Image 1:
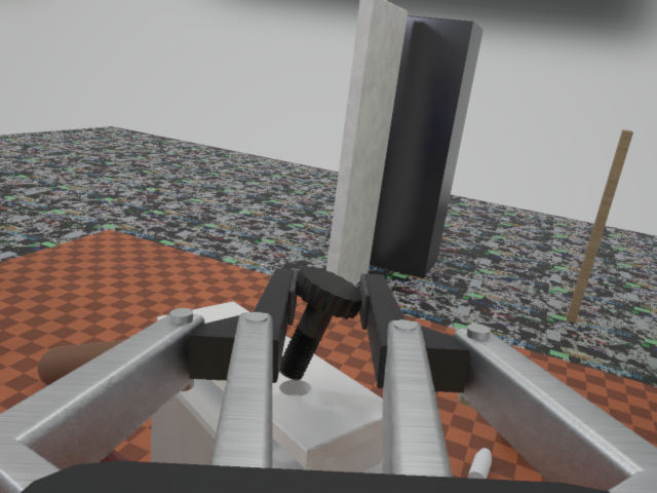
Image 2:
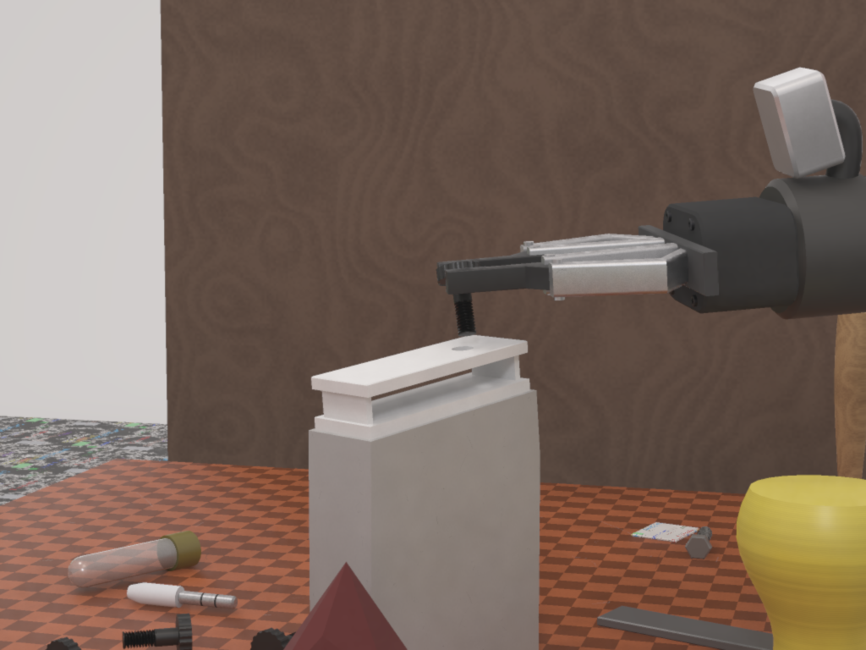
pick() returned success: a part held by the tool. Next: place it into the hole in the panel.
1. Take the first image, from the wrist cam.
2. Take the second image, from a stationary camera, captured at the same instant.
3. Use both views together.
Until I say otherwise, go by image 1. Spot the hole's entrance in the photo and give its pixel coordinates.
(295, 387)
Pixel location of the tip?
(289, 372)
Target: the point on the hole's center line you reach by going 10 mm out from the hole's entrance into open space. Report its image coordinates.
(296, 356)
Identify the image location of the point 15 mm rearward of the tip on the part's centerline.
(311, 327)
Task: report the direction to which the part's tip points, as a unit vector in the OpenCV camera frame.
[-0.42, 0.88, 0.22]
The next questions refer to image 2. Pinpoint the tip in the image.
(467, 334)
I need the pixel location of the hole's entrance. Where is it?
(462, 348)
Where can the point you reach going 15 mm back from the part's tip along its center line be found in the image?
(462, 299)
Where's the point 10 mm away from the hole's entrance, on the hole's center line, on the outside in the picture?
(460, 325)
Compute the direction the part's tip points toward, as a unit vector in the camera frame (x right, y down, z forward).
[0.12, 0.97, -0.19]
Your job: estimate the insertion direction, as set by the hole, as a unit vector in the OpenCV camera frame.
[0.07, 0.98, 0.17]
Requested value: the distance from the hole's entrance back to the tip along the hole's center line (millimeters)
6.0
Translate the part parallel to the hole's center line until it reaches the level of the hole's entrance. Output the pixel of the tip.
(468, 348)
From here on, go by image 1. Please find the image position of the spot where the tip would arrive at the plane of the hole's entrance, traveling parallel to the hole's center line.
(289, 391)
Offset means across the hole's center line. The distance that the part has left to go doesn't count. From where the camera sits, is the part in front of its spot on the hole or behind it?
in front
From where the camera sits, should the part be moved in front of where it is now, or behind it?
behind
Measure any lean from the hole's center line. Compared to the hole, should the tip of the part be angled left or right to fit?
Right.
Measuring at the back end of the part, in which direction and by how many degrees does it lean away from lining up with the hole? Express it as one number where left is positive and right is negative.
-21°
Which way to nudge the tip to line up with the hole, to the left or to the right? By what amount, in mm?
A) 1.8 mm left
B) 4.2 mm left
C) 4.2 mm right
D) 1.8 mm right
D
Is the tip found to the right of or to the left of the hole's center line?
Left
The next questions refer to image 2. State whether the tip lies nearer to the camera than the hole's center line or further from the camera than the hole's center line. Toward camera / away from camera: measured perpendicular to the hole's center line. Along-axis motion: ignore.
Nearer
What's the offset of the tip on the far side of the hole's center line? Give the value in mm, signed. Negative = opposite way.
-1.4
